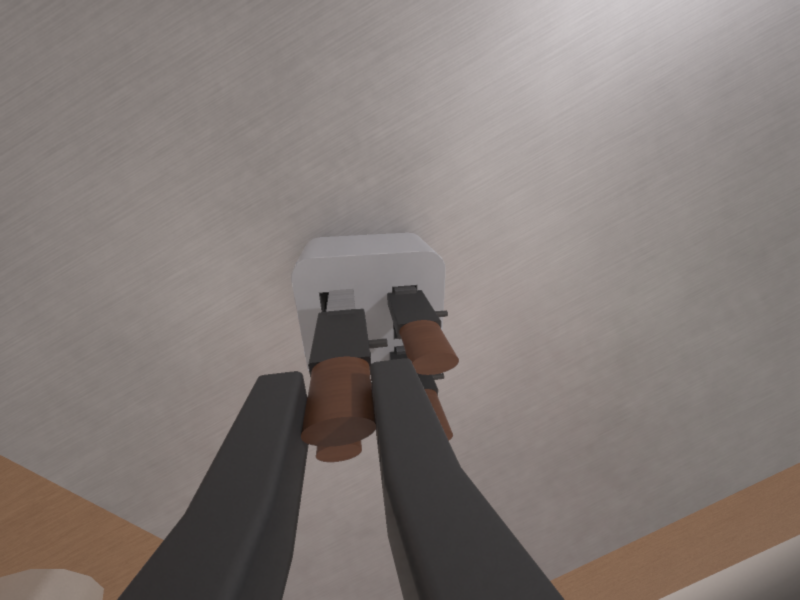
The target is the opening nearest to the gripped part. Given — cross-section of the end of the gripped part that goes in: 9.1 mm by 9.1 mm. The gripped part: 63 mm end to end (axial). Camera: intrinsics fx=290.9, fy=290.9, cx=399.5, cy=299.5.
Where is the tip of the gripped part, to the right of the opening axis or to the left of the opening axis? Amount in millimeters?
3.3 mm right
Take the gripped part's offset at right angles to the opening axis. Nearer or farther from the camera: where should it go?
farther
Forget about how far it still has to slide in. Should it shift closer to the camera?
No
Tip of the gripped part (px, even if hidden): (342, 300)
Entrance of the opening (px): (334, 303)
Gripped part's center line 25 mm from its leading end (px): (341, 332)
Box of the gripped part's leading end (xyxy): [330, 288, 354, 310]
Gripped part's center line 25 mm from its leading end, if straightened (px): (341, 332)
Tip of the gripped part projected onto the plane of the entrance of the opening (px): (342, 291)
